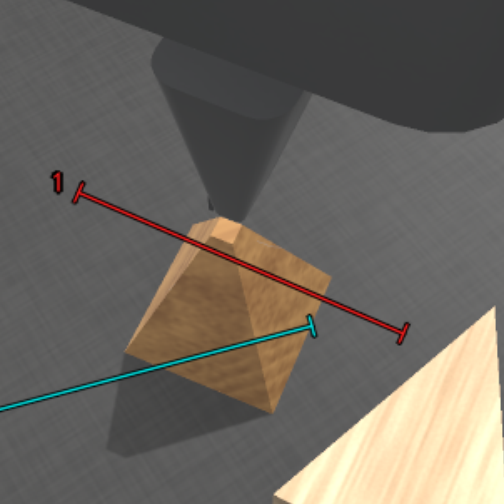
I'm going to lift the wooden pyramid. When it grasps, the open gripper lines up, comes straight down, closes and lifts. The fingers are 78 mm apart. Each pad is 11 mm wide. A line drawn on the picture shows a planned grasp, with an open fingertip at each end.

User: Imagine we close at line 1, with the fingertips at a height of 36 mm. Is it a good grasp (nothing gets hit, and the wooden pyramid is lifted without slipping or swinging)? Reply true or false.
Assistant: true
